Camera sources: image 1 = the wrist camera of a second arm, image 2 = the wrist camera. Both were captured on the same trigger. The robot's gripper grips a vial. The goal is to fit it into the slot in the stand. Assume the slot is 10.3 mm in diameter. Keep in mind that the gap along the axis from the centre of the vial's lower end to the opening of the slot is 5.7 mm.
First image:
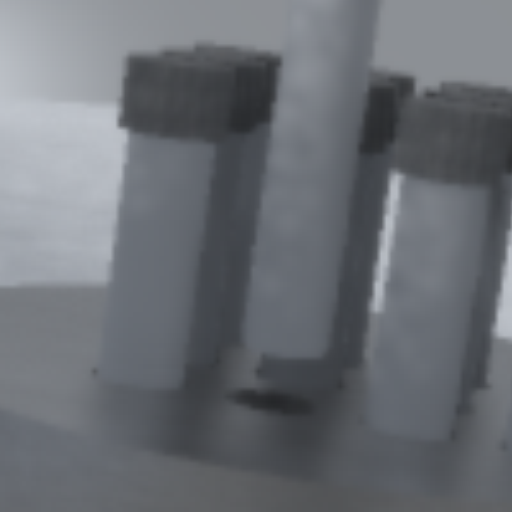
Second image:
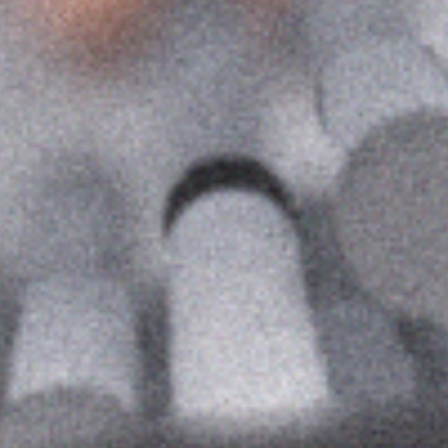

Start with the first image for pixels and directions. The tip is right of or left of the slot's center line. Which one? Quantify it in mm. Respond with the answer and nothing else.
0 mm
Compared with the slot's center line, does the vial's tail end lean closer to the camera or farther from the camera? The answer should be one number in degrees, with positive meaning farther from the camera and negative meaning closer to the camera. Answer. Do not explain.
0.0
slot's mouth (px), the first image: (272, 401)
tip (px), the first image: (284, 350)
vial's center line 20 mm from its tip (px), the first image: (311, 165)
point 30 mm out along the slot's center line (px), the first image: (312, 124)
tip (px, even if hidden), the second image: (231, 248)
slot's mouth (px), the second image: (228, 218)
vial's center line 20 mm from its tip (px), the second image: (242, 336)
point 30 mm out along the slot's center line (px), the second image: (244, 348)
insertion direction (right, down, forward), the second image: [0.00, -0.34, 0.94]
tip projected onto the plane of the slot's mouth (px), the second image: (229, 227)
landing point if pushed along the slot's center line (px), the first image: (276, 401)
